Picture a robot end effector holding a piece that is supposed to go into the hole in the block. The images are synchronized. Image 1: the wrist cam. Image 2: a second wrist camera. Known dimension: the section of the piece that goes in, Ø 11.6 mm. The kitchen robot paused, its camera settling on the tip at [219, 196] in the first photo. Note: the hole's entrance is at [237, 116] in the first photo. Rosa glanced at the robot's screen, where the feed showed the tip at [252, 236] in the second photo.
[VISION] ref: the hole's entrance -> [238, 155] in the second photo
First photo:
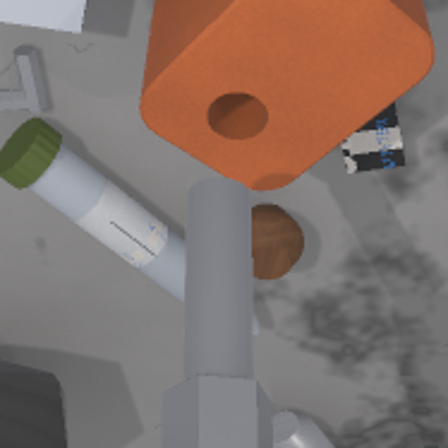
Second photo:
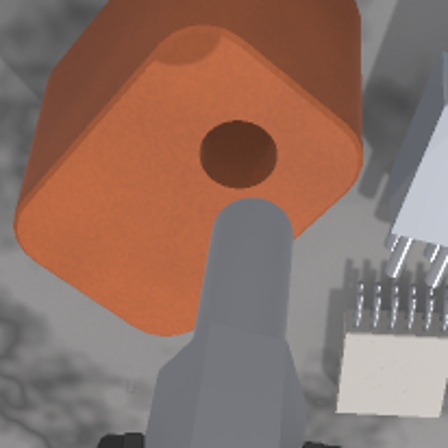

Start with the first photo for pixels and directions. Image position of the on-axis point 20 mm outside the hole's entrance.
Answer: [236, 182]

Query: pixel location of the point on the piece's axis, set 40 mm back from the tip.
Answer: [218, 395]

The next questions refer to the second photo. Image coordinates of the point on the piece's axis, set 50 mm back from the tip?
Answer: [227, 432]

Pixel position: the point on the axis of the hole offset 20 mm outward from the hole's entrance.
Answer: [231, 236]

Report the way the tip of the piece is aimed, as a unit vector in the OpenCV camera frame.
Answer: [0.09, -0.63, 0.77]

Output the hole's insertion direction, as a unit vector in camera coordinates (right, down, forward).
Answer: [0.07, -0.77, 0.63]

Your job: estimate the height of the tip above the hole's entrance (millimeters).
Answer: 22.1 mm

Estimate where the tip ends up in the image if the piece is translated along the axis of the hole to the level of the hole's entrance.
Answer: [258, 146]

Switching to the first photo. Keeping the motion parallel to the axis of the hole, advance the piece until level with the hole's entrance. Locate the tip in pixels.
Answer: [221, 122]

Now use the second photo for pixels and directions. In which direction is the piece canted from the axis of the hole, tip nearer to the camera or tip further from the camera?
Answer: further

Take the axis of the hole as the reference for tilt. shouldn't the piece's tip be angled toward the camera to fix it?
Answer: yes

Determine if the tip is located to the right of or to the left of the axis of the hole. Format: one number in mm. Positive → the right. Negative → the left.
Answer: 3.0

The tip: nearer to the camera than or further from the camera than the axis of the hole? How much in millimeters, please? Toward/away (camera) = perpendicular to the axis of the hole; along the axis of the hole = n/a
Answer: nearer, 1.8 mm

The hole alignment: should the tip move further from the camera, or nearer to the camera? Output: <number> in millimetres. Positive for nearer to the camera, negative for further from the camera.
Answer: -1.8

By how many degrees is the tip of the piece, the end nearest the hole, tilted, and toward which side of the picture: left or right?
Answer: 2° to the right

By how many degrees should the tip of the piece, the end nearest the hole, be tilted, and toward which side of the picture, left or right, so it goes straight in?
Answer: 2° to the left

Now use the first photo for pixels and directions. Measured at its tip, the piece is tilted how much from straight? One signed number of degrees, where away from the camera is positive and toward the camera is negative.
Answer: -11°

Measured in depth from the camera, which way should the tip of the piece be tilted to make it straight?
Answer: Away from the camera
